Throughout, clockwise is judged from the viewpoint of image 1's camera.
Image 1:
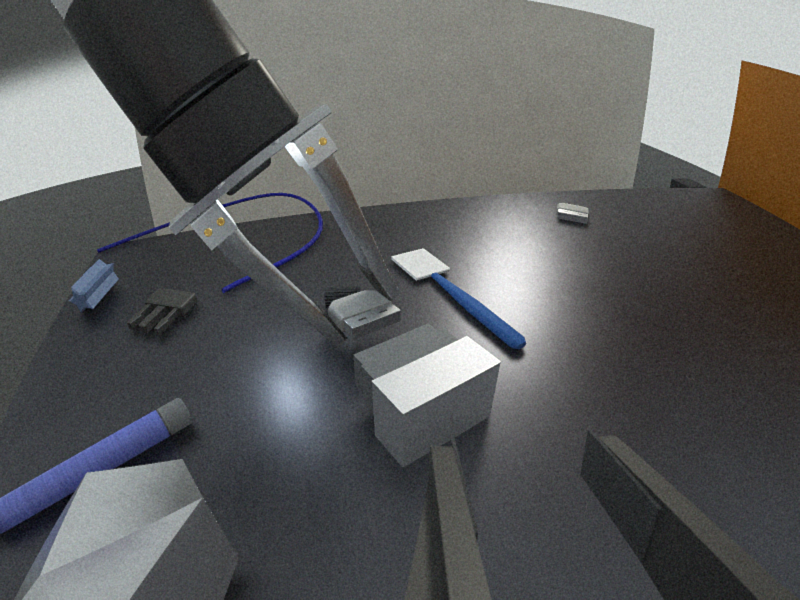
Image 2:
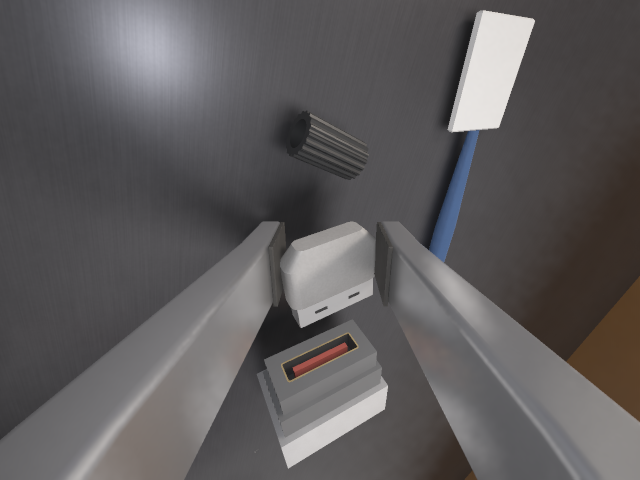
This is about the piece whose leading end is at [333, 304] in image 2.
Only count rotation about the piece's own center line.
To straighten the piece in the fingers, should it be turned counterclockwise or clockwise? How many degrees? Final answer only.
Counterclockwise, 29 degrees
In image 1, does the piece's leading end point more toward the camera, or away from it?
Toward
